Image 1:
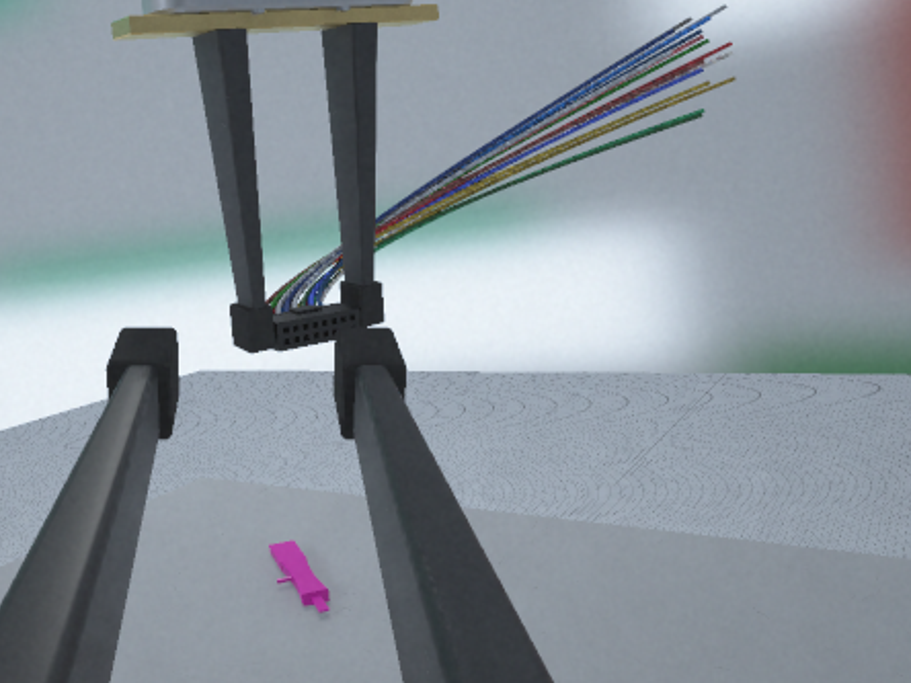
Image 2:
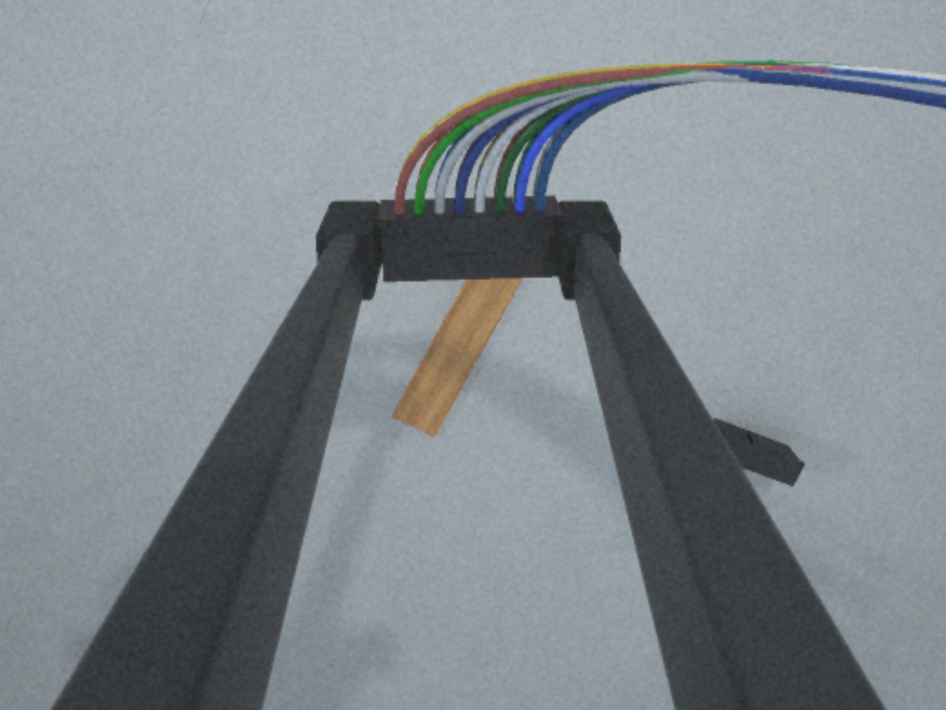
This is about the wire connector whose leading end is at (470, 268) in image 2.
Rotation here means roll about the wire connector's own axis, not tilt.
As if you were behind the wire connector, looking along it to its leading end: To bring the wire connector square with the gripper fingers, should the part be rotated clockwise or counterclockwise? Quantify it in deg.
2.0 degrees clockwise
